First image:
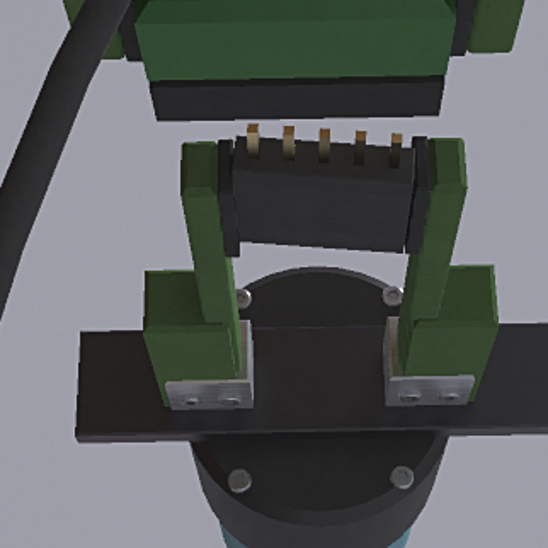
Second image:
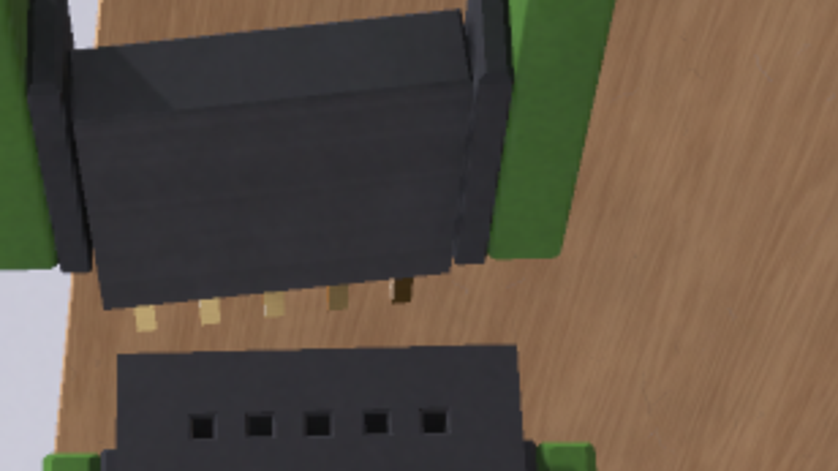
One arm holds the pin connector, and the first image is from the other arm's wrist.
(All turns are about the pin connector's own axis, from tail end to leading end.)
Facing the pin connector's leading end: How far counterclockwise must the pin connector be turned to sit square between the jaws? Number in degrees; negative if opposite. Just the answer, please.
6
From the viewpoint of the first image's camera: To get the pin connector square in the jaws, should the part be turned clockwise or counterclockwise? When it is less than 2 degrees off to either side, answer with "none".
counterclockwise
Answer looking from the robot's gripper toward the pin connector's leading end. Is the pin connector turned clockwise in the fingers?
no
